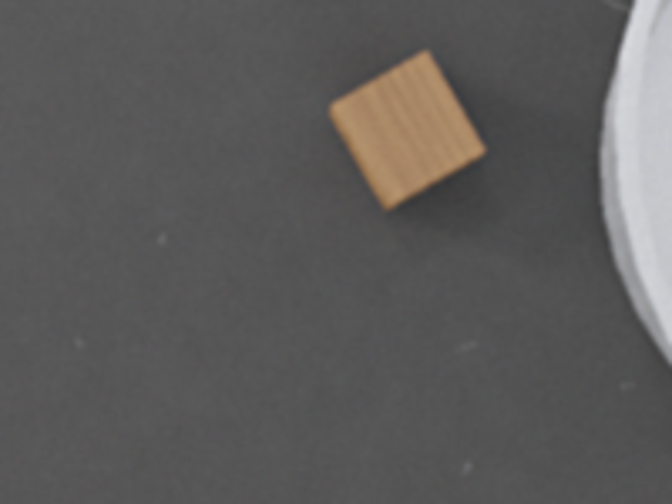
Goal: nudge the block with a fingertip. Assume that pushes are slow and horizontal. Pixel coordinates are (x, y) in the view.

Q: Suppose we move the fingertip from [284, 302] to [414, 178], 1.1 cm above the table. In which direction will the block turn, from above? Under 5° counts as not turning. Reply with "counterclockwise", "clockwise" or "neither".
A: counterclockwise
